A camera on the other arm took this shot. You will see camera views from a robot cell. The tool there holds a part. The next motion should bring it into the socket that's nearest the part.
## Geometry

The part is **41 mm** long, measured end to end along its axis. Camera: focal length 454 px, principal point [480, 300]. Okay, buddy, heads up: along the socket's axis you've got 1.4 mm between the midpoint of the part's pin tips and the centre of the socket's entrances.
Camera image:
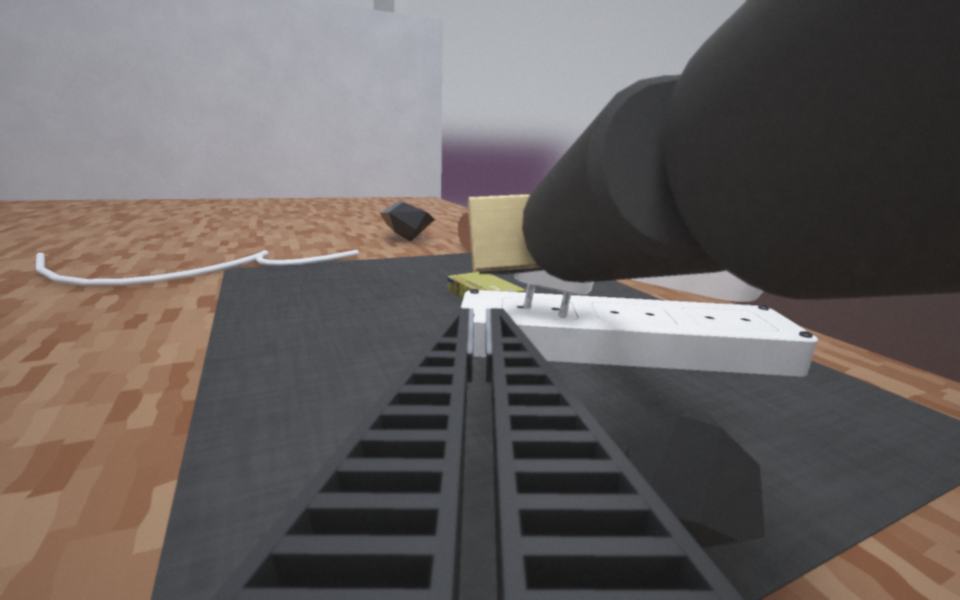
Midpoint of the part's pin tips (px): [544, 312]
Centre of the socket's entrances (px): [538, 307]
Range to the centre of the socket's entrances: 25.2 cm
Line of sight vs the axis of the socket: 71 deg
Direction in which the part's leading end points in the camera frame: [-0.15, 0.93, 0.35]
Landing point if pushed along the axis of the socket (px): [544, 314]
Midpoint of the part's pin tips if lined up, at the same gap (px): [538, 305]

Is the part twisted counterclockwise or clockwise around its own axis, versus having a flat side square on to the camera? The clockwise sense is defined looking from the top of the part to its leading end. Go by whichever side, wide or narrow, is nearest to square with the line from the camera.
Clockwise

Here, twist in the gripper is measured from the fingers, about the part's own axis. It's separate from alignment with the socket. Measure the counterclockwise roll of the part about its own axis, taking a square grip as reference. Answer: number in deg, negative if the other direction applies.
-26

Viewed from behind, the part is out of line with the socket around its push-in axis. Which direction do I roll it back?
Counterclockwise

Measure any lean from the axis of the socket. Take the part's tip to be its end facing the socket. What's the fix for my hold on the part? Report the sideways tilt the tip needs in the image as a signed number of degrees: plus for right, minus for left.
7°

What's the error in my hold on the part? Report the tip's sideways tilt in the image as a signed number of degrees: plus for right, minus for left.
-7°

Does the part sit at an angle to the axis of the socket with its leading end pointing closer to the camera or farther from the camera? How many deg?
Farther, 1 deg

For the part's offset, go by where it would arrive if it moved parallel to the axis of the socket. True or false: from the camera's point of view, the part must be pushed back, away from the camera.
True

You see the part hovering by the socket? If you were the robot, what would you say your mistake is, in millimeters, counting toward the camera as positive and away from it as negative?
+10.1 mm
